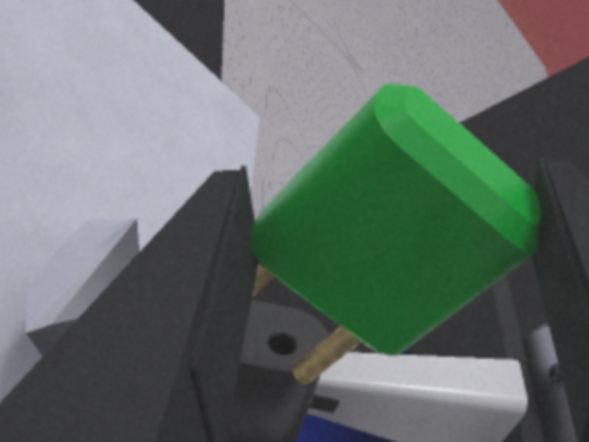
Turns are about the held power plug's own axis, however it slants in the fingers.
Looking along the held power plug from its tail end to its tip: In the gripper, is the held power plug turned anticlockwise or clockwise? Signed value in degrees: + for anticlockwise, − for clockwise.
-13
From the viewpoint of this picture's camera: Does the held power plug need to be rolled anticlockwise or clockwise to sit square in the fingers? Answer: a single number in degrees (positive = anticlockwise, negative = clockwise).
13
